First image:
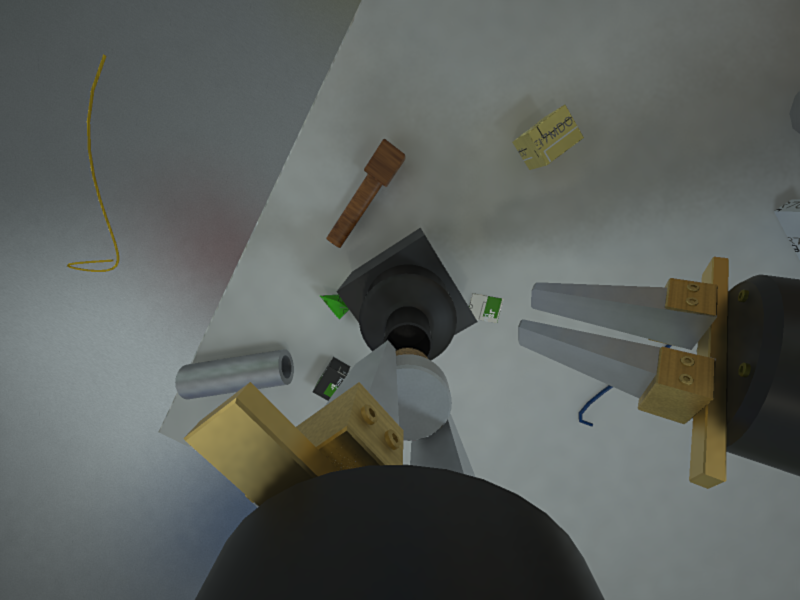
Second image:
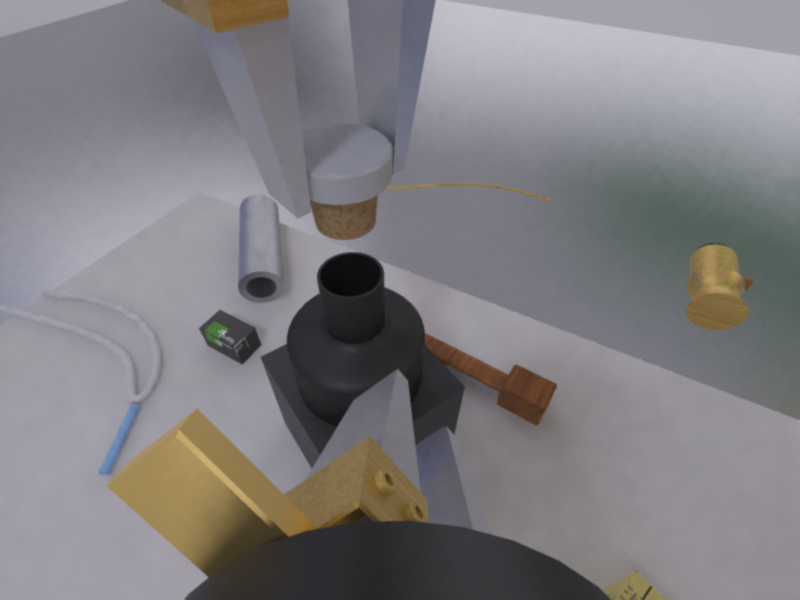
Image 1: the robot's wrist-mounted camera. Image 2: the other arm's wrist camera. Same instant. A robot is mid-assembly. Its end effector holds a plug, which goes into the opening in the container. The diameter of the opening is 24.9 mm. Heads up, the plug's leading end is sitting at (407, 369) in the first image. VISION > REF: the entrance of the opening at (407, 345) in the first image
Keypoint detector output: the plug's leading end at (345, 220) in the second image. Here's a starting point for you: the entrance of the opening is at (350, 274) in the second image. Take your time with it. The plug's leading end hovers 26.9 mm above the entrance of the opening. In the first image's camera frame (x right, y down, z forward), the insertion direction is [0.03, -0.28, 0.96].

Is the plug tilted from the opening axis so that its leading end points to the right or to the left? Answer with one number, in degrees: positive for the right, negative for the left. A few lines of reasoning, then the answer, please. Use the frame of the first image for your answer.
Leading end at (407, 369)
20 mm back along its center line: (407, 392)
If it were straight, that would be at (407, 392)
The difference has a component of 0.1 px to the left
At about 2.43 px/mm, that's 0.1 / 2.43 = 0.0 mm
Its back end leans asin(0.0 / 20) = 0° that way
Final answer: 0
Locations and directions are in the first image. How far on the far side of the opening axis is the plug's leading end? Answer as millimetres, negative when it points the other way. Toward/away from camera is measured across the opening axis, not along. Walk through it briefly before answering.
The first image: leading end at (407, 369), opening at (407, 345)
The second image: leading end at (345, 220), opening at (350, 274)
Let g be the gap along the axis, d the offset away from the first image's camera, and s the offset to the right in the first image
s ≈ -0.1 mm
In the first image it looks 10.9 mm out along the axis: 0.41 g + 0.91 d = 10.9
In the second image it looks 19.4 mm out along the axis: 0.72 g + 0.05 d - 0.69 s = 19.4
Solving: g = 26.9 mm, d = -0.1 mm
Final answer: -0.1
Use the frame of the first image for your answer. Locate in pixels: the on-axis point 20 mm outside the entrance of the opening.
(408, 362)
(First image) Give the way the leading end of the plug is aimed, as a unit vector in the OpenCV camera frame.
[0.03, -0.28, 0.96]
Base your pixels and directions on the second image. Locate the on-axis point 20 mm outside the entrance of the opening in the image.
(346, 235)
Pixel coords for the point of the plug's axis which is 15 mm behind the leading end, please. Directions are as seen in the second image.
(342, 185)
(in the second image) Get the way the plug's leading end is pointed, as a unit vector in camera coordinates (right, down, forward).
[-0.01, 0.68, 0.73]
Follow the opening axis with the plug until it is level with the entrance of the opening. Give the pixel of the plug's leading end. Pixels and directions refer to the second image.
(350, 274)
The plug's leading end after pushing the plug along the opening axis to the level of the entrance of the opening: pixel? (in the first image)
(407, 345)
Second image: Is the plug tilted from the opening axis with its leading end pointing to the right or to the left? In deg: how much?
0°
